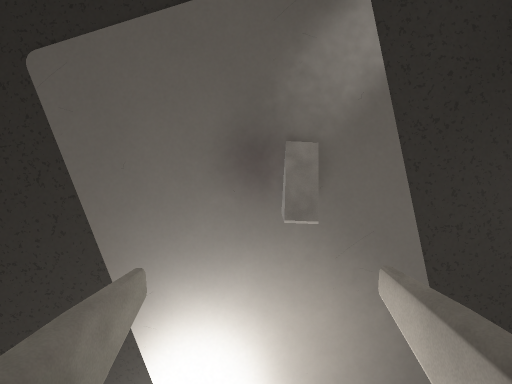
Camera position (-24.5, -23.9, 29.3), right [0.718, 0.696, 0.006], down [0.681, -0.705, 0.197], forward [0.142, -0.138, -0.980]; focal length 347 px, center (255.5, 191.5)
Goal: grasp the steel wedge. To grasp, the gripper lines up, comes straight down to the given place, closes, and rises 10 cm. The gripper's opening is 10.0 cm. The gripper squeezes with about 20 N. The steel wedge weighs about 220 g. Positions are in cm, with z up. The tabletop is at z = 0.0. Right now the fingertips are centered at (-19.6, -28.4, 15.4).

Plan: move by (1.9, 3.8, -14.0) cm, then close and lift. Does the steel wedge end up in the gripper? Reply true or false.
true

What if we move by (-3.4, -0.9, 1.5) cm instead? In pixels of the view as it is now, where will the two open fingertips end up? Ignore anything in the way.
(50, 257) and (315, 254)
